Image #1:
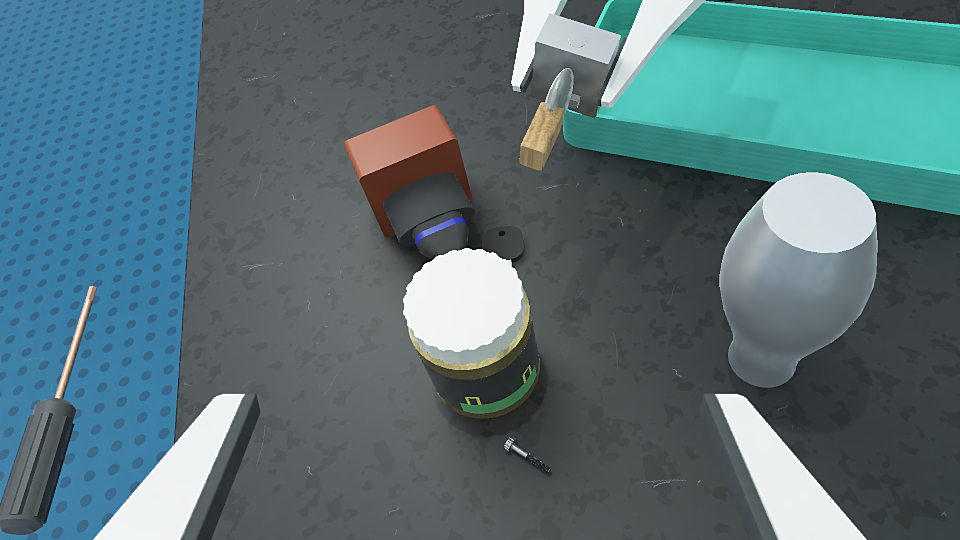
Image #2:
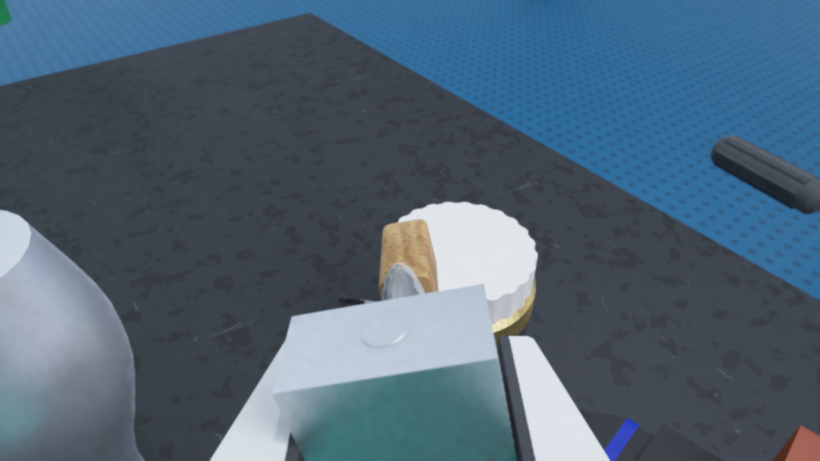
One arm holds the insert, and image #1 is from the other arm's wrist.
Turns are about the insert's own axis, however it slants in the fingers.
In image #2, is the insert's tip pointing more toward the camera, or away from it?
Away
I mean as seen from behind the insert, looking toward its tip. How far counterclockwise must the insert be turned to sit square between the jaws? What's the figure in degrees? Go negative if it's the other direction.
-12
